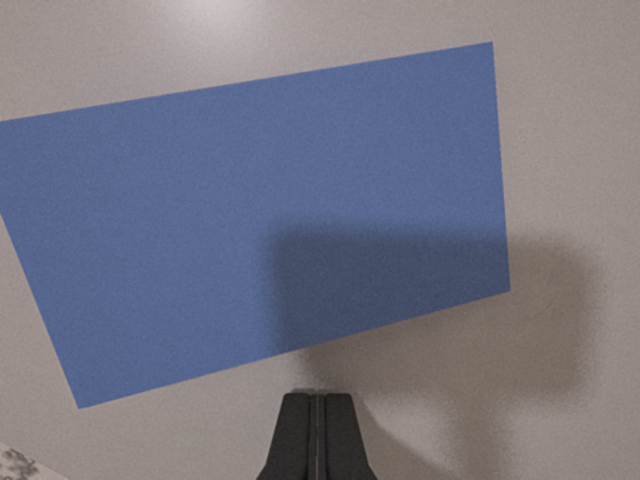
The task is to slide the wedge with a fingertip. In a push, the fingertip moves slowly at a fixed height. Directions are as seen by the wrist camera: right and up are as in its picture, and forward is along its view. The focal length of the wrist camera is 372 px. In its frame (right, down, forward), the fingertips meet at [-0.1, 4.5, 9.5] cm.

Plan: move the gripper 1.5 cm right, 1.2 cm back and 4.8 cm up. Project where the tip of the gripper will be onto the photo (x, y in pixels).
[385, 226]

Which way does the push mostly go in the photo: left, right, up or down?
up

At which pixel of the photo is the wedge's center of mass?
[234, 229]

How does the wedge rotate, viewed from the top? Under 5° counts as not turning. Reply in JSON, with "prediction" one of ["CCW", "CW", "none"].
{"prediction": "CCW"}

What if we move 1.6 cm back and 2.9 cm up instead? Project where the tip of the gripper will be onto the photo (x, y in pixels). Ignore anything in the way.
[316, 315]

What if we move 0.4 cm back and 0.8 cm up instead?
[317, 390]
